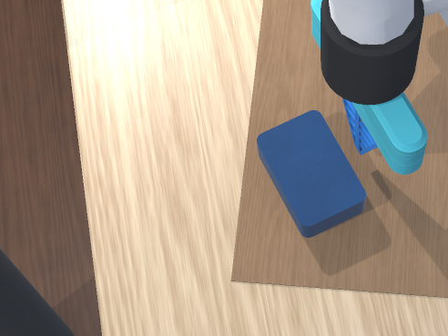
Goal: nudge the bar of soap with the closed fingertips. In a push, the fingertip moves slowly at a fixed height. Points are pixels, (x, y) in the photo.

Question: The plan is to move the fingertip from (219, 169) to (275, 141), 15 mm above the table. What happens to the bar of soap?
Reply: It slides, and turns clockwise by about 15° (seen from above).
